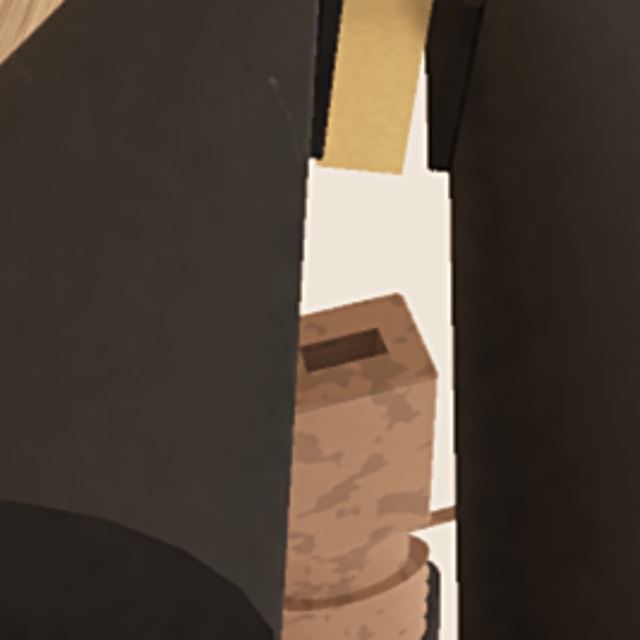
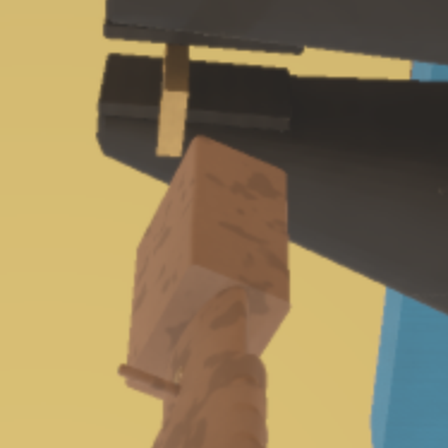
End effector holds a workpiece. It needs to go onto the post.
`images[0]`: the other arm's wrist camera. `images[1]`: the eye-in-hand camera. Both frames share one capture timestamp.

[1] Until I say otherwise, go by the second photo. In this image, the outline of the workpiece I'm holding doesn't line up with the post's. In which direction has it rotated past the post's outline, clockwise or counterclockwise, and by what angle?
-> Clockwise, 19°.
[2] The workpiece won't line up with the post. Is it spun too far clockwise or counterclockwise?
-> It's spun 19° too far clockwise.
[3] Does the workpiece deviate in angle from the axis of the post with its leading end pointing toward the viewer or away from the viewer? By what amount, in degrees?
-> 6 degrees toward
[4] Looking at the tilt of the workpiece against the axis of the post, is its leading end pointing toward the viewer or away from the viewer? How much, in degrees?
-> 6 degrees toward
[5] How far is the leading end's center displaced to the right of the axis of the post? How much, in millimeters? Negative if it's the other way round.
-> 4.1
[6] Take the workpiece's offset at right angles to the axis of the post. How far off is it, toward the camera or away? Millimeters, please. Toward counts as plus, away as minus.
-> -1.0 mm
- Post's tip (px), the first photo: [358, 159]
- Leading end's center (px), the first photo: [343, 349]
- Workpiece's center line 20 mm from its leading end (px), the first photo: [343, 487]
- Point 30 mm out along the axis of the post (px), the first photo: [324, 390]
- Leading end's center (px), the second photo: [209, 212]
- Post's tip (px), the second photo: [172, 124]
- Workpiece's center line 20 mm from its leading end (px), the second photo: [205, 334]
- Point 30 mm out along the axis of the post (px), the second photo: [164, 256]
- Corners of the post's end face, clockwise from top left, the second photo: [163, 90], [188, 92], [180, 156], [156, 154]
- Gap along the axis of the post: 18.7 mm
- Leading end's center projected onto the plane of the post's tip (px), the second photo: [210, 133]
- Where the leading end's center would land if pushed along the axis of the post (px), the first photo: [366, 198]
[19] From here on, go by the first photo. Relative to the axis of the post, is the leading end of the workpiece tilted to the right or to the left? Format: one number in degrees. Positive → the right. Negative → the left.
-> -6
